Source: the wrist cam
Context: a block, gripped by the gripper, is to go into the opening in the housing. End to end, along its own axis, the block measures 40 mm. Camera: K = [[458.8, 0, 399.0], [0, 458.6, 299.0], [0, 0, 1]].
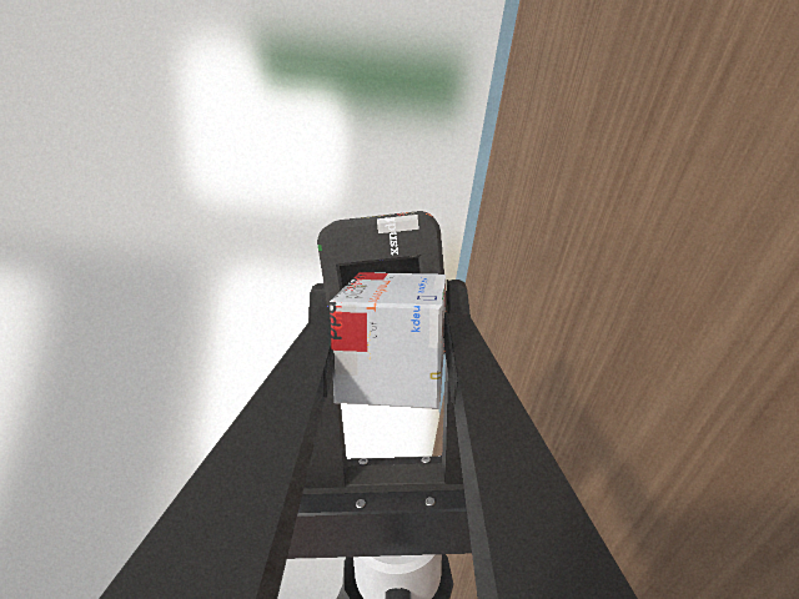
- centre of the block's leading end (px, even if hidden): [402, 314]
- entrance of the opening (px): [383, 300]
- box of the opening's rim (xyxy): [339, 257, 426, 341]
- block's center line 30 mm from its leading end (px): [390, 344]
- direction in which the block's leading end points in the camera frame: [0.12, -0.26, 0.96]
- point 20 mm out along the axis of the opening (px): [381, 316]
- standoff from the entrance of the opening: 17.4 mm
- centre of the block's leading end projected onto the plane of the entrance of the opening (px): [402, 300]
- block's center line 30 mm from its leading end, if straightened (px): [402, 344]
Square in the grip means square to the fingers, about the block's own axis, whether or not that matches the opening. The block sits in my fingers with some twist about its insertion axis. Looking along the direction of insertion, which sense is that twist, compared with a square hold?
Counterclockwise
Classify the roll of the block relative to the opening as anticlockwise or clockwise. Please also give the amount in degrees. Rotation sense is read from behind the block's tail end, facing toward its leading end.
clockwise, 6 degrees
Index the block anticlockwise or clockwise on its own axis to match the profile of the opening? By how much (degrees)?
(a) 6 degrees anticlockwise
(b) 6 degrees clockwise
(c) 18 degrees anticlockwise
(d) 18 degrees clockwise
a
